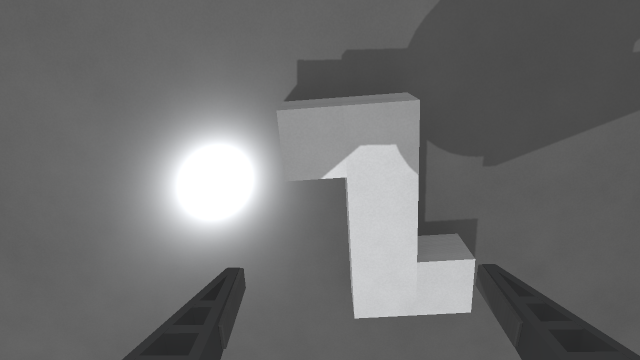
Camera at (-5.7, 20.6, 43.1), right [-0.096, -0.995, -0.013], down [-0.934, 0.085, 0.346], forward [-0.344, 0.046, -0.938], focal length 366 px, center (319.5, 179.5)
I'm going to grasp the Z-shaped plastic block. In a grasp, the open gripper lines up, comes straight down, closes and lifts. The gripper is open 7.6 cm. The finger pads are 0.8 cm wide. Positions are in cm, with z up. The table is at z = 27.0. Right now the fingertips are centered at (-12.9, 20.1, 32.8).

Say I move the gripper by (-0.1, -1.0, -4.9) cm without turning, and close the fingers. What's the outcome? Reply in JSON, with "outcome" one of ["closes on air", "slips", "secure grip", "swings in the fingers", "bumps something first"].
{"outcome": "secure grip"}

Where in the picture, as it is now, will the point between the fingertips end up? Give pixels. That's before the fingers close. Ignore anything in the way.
(373, 211)
